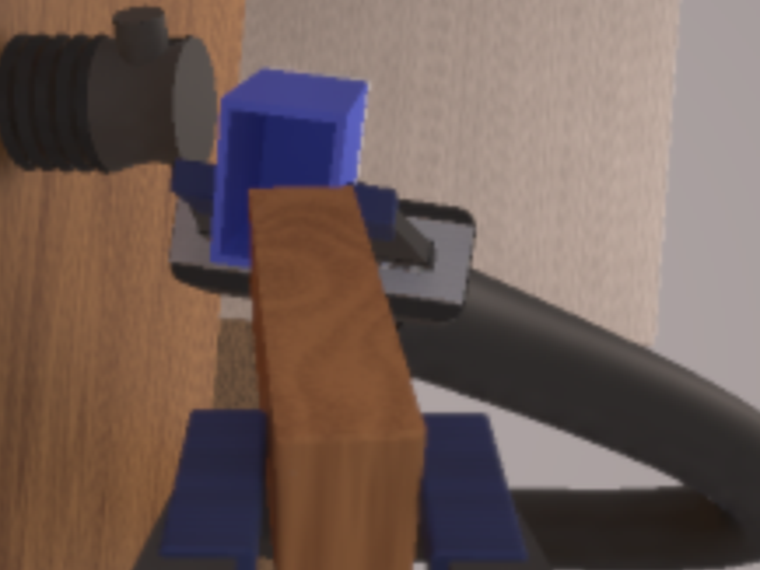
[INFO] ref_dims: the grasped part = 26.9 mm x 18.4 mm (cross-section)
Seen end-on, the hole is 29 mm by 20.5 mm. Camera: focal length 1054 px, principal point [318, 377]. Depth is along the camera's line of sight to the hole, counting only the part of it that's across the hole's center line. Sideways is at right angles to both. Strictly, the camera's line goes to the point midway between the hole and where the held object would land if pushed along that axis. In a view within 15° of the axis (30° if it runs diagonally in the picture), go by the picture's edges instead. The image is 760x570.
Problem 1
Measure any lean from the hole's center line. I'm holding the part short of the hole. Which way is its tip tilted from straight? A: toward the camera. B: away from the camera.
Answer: A
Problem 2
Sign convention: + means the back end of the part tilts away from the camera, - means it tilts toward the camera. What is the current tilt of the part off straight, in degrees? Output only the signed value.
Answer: +3
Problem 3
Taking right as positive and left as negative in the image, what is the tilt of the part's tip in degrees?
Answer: -17°
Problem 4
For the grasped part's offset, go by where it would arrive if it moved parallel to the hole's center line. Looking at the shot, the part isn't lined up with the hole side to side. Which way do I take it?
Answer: Left
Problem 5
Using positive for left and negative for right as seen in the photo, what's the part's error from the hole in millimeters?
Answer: -9.9 mm
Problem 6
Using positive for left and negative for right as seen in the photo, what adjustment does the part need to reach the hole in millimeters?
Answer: +9.9 mm
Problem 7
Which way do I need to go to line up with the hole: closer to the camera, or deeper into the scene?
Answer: Closer to the camera.
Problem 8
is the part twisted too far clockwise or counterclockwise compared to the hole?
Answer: counterclockwise
